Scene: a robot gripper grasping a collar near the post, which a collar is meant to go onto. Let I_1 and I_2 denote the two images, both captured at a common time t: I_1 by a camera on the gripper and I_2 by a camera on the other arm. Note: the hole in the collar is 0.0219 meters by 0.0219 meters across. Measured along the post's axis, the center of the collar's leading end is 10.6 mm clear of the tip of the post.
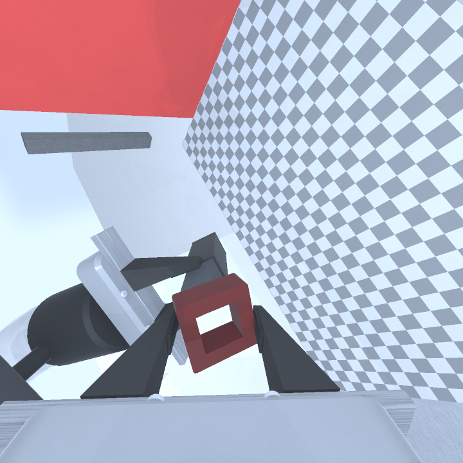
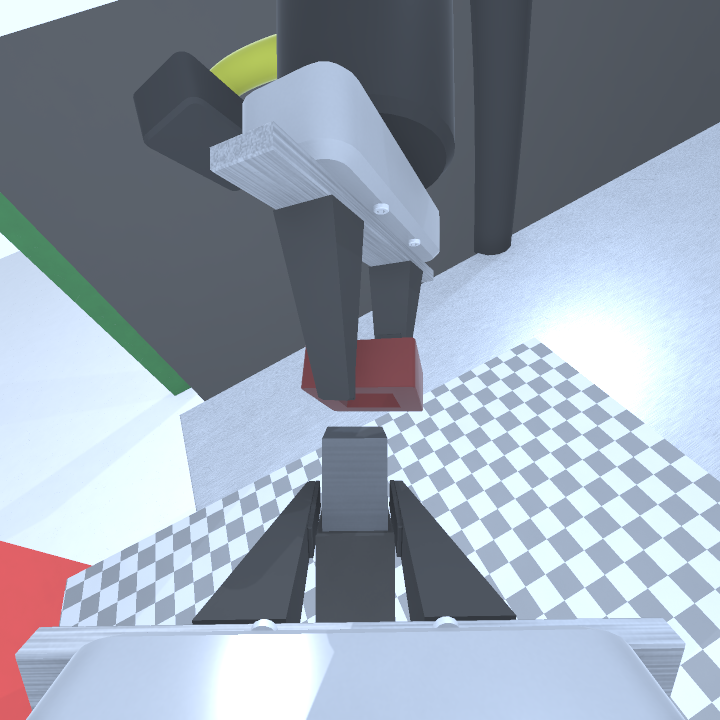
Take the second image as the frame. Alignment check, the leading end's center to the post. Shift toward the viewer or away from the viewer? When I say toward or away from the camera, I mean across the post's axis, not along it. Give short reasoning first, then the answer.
The second image: leading end at (367, 401), post at (354, 431)
The first image: leading end at (211, 312), post at (203, 298)
Let g be the gap along the axis, d the offset away from the second image's camera, and s the offset to the right in the second image
s ≈ 4.7 mm
In the second image it looks 11.1 mm out along the axis: 0.98 g + 0.19 d = 11.1
In the first image it looks 5.5 mm across the axis (right is positive): 0.85 d + 0.53 s = 5.5
Solving: g = 10.6 mm, d = 3.5 mm
=> Toward

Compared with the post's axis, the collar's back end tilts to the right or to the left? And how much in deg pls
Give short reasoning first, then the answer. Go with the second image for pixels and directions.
Leading end at (367, 401)
10 mm back along its center line: (368, 375)
If it were straight, that would be at (367, 374)
The difference has a component of 1.4 px to the right
At about 2.67 px/mm, that's 1.4 / 2.67 = 0.5 mm
Its back end leans asin(0.5 / 10) = 3° that way, so its leading end points to the left
=> Right, 3°

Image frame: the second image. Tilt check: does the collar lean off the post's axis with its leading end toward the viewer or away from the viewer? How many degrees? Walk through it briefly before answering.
If it were straight, the collar would be seen about 84° from end-on
It's seen about 103° from end-on
Its back end leans 103 - 84 = 19° away from the viewer, so its leading end points toward the viewer
=> Toward, 19°

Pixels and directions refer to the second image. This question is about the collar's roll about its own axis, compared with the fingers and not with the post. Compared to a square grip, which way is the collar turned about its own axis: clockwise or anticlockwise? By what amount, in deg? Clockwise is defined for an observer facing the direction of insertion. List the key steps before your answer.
Across its leading end, its midline runs from (318, 401) to (419, 400)
Square in the fingers, that would run from (323, 403) to (417, 397)
So it's rolled about 14° anticlockwise
=> Anticlockwise, 14°

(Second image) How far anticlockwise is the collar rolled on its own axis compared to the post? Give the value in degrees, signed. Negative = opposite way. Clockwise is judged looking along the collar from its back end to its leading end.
-15

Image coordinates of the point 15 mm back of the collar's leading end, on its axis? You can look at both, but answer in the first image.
(220, 326)

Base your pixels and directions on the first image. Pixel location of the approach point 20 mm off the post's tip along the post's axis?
(201, 318)

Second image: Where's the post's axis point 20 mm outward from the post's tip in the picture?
(354, 376)

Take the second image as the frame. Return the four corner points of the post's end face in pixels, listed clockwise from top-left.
(327, 426), (382, 426), (387, 438), (322, 438)

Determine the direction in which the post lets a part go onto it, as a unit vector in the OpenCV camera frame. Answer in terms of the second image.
[0.00, 1.00, -0.01]

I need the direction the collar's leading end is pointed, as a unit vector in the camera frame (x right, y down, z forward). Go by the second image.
[-0.05, 0.94, -0.34]

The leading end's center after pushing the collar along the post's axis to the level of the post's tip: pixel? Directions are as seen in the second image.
(367, 430)

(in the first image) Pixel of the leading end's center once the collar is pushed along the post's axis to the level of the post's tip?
(212, 301)

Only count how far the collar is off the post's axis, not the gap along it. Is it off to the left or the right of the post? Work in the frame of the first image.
right

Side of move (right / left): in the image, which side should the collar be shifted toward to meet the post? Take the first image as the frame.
Left

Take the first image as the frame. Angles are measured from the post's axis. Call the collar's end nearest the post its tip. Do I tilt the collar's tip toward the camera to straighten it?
Yes.
